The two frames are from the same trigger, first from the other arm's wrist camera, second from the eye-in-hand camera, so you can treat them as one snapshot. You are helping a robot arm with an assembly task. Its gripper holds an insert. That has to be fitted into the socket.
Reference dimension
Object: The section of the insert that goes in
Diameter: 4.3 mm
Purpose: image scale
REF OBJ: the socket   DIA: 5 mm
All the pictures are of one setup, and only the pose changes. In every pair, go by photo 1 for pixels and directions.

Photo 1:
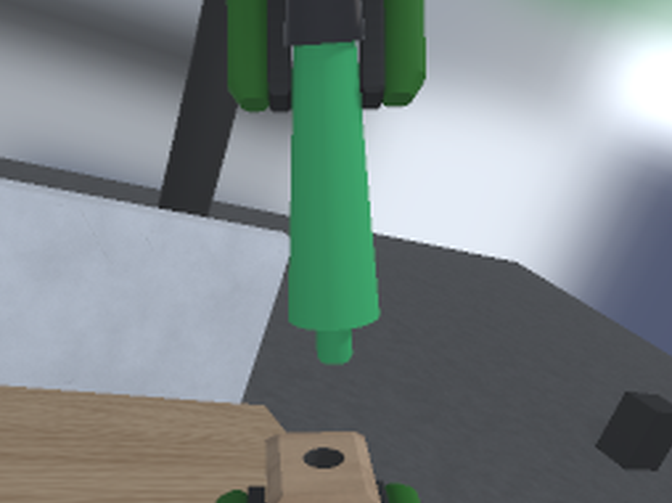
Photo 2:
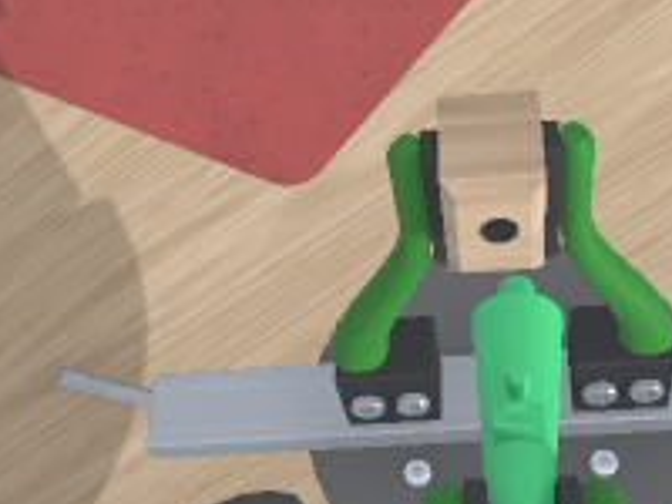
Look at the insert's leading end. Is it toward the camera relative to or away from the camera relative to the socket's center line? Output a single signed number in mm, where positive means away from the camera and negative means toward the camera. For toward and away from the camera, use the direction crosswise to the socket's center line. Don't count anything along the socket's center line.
4.1

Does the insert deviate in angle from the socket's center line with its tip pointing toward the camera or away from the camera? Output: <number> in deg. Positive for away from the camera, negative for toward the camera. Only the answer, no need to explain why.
-3
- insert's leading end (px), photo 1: (334, 359)
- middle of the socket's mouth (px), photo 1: (323, 457)
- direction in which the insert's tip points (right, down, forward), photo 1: [0.07, 0.90, 0.44]

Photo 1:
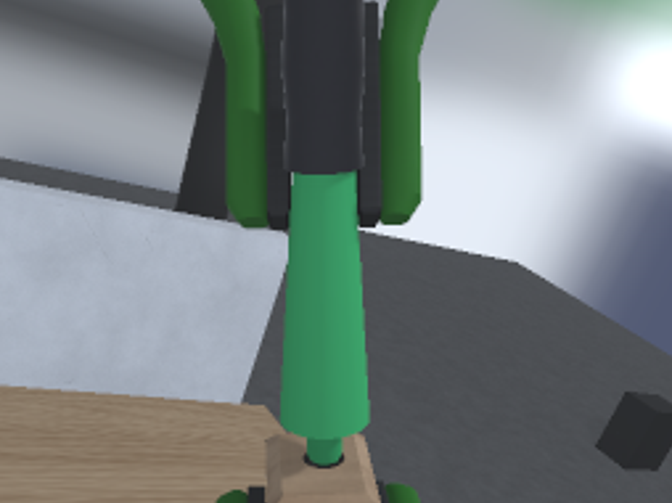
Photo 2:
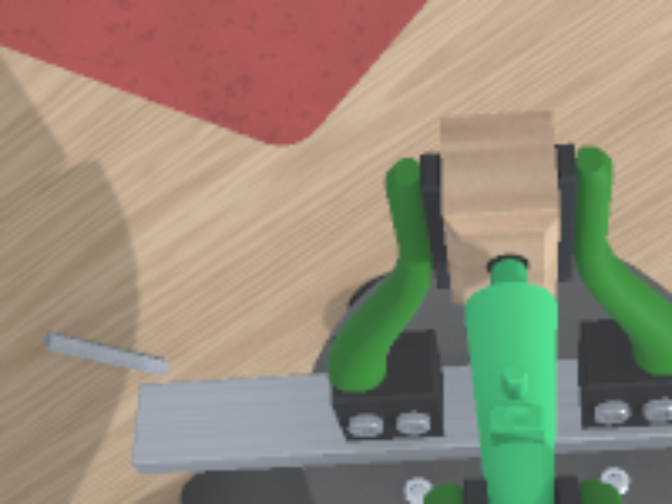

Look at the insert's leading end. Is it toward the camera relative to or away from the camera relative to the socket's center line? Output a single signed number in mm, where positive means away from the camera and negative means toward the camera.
-0.1

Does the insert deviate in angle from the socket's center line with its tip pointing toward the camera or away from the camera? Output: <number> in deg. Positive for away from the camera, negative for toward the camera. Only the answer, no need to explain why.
0
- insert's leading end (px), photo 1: (324, 457)
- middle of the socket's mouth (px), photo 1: (323, 457)
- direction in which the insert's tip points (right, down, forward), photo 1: [0.04, 0.87, 0.48]
